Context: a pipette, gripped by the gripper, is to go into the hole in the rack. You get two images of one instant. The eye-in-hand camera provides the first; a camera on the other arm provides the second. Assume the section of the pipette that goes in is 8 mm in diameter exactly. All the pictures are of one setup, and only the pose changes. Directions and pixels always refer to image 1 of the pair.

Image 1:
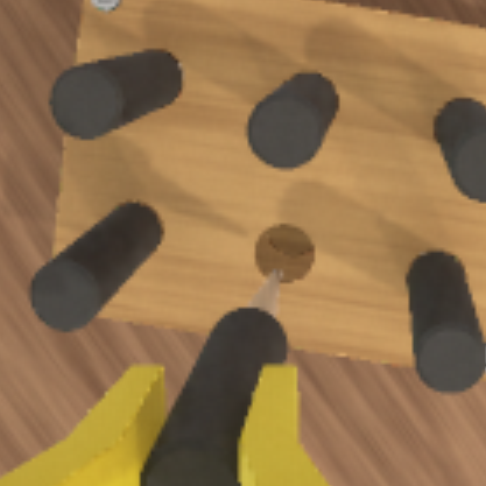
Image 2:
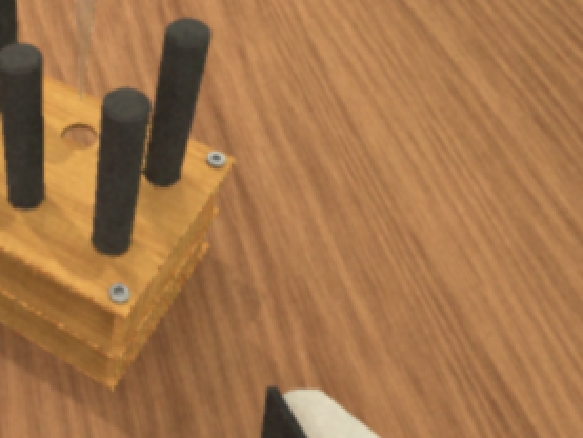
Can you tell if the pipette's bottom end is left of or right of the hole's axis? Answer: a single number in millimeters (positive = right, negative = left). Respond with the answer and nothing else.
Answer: 0.0
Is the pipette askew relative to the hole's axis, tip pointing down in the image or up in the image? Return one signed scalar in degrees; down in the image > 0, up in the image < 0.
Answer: 0

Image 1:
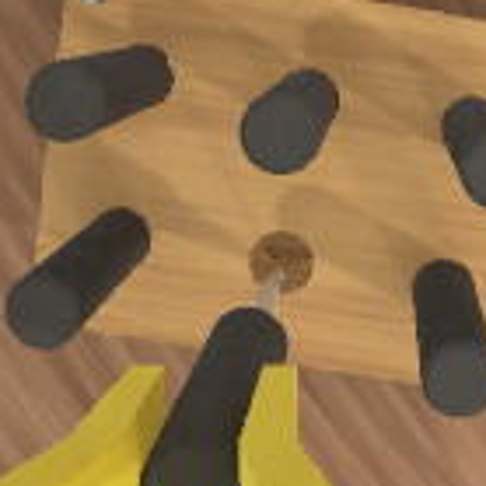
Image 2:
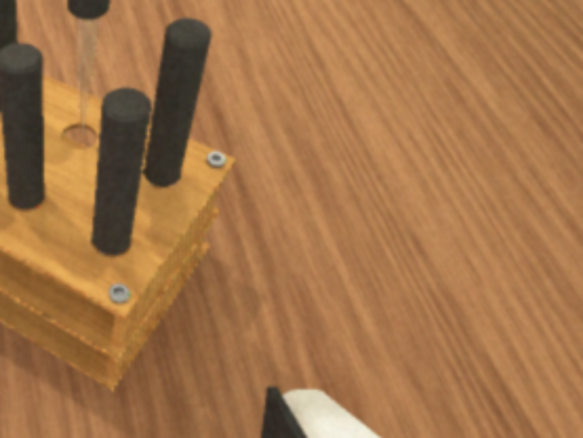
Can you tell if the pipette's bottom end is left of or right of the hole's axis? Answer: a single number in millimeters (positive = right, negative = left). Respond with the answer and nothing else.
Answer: -0.6
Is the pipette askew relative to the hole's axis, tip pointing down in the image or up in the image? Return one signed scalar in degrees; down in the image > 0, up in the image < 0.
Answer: 0

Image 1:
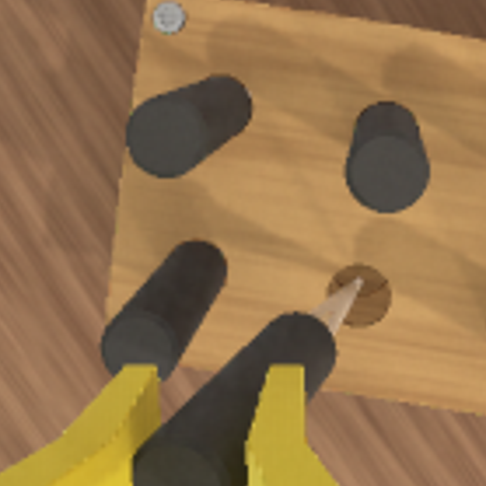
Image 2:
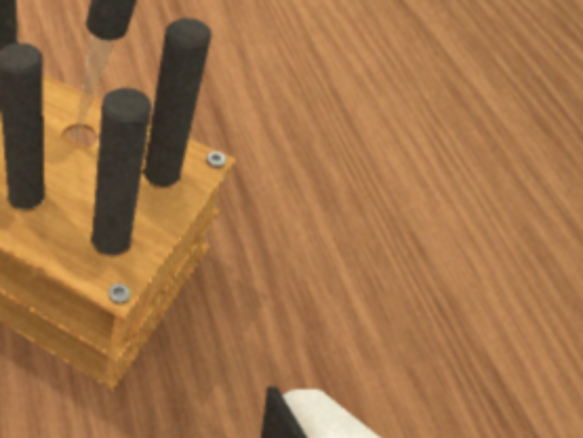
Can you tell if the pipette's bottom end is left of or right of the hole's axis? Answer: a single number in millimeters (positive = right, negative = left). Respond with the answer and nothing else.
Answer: 0.1
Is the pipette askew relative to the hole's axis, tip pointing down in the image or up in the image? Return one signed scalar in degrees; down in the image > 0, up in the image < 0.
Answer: 0

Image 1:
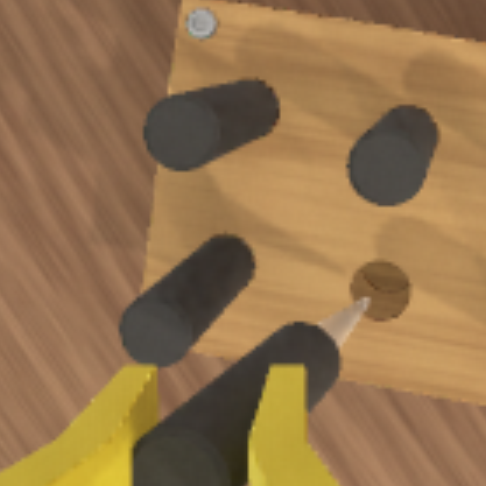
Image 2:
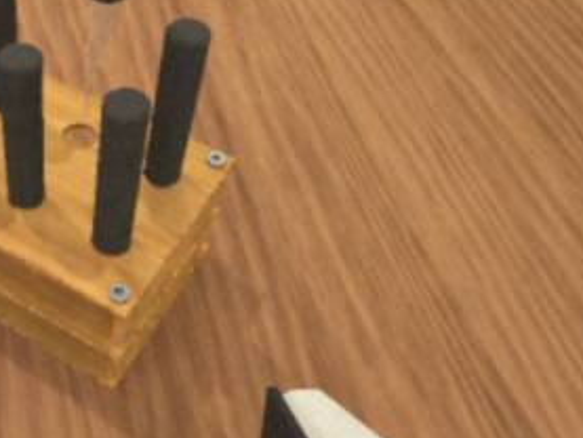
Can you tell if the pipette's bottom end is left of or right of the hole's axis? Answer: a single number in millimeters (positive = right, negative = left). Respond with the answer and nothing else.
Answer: -1.9
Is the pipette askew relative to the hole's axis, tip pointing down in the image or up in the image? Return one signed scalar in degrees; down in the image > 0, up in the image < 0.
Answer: 2

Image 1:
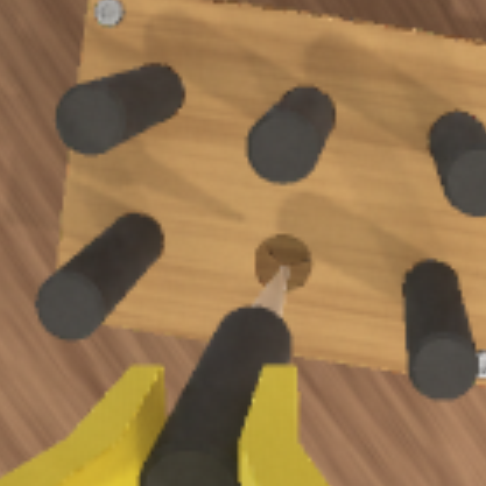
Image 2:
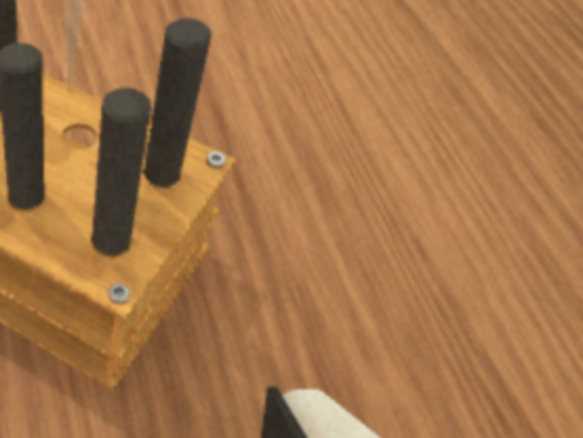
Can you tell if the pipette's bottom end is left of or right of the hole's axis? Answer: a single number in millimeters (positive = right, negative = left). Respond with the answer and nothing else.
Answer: 2.5
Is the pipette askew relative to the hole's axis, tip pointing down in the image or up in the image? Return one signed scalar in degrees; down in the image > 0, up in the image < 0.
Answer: 0
